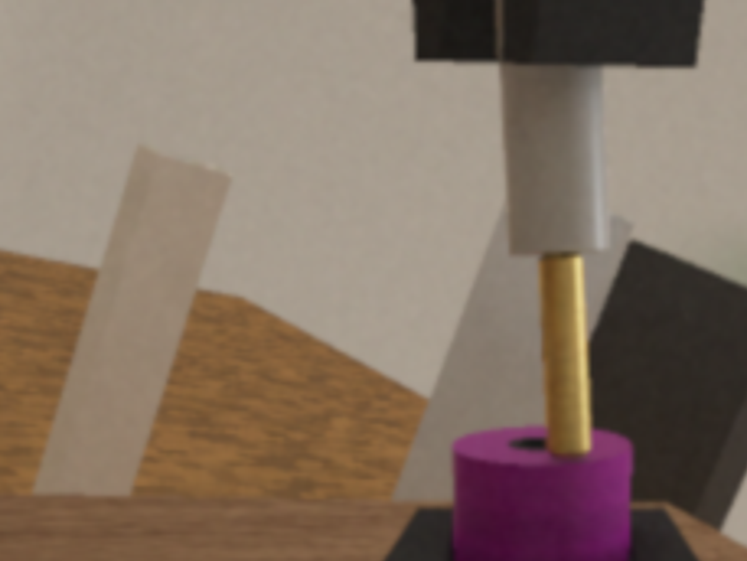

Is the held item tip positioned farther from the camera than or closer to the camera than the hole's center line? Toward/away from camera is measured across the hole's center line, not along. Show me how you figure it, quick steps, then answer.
Tip at [569, 456], hole at [541, 444]
Gap along the axis ≈ 0.3 mm
Pushed straight in, it lands at [569, 460]
Its miss has a component of 16.0 px closer to the camera
Scale that way ≈ 2.37 px/mm
Offset = 16.0 / 2.37 = 6.8 mm
Final answer: Closer
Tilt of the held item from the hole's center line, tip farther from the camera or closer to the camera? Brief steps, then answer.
If it were straight, the held item would be seen about 77° from end-on
It's seen about 84° from end-on
Its back end leans 84 - 77 = 7° farther from the camera, so its tip points closer to the camera
Final answer: Closer
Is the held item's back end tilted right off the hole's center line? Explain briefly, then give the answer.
Tip at [569, 456]
30 mm back along its center line: [553, 110]
If it were straight, that would be at [571, 106]
The difference has a component of 18.0 px left
At about 11.78 px/mm, that's 18.0 / 11.78 = 1.5 mm
Its back end leans asin(1.5 / 30) = 3° that way, so its tip points right
Final answer: No
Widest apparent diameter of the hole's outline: 47 px
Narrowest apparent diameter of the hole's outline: 10 px
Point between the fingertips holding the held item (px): [552, 65]
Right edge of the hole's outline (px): [565, 444]
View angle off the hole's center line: 78°
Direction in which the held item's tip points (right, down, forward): [0.05, 0.98, 0.18]
